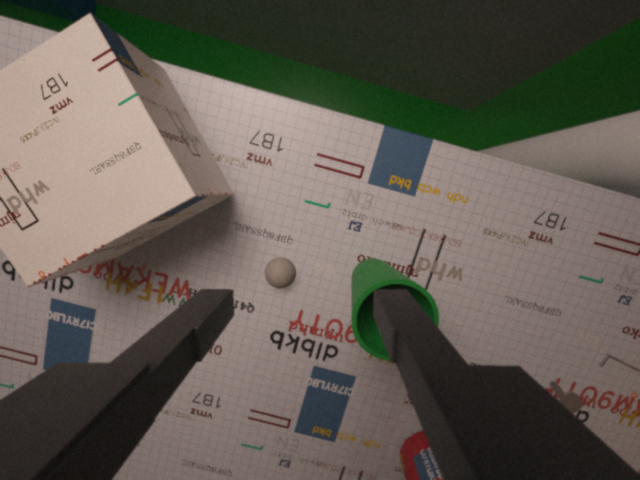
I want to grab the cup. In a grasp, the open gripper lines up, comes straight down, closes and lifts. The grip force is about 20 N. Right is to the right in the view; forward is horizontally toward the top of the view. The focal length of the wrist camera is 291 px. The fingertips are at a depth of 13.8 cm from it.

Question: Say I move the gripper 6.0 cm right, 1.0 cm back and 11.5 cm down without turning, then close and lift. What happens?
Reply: It slips out as the fingers close.
